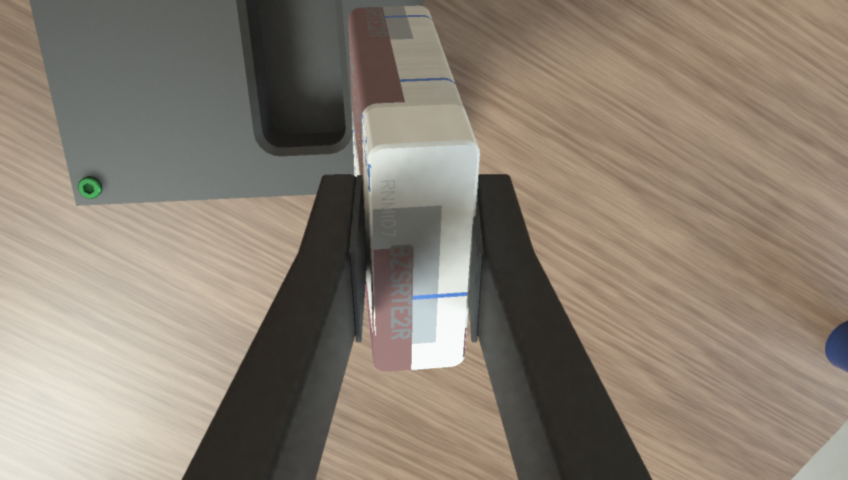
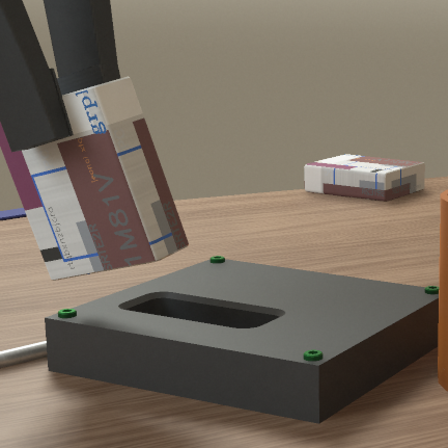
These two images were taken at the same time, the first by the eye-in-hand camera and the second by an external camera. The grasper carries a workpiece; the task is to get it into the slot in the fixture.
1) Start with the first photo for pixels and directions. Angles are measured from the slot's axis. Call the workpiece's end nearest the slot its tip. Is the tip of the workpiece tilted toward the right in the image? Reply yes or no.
no

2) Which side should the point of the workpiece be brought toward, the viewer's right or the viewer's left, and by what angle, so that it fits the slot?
The viewer's right, 7°

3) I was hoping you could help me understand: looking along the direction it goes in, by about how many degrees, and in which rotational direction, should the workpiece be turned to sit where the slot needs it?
3° counterclockwise

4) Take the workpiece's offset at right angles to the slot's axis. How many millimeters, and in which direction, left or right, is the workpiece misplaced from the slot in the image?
26.1 mm, right

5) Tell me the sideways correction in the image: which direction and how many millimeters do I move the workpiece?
Left, 26.1 mm

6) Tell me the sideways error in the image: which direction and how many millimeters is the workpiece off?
Right, 26.1 mm

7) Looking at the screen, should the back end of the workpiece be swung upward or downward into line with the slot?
upward

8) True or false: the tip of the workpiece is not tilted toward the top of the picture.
False

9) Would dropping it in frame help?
No

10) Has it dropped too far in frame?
Yes
